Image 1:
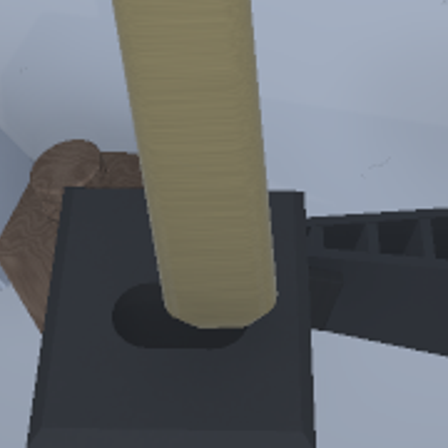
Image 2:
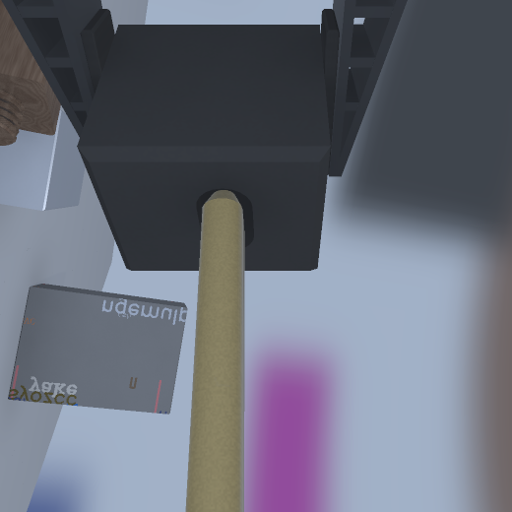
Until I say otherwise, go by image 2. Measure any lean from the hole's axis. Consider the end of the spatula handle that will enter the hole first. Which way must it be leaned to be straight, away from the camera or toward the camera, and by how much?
Away from the camera, 5.2°
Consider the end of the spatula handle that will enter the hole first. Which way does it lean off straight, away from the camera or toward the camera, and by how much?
Toward the camera, 5.2°
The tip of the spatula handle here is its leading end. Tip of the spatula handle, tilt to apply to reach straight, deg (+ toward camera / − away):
-5.2°
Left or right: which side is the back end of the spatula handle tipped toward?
Right
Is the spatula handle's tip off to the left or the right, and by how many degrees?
The left, 2.5°
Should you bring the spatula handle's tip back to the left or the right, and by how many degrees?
The right, 2.5°
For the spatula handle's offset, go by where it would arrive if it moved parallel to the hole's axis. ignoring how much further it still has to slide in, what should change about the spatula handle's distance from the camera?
make it farther
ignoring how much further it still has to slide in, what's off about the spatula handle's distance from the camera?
it's too close
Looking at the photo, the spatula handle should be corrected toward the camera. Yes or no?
No
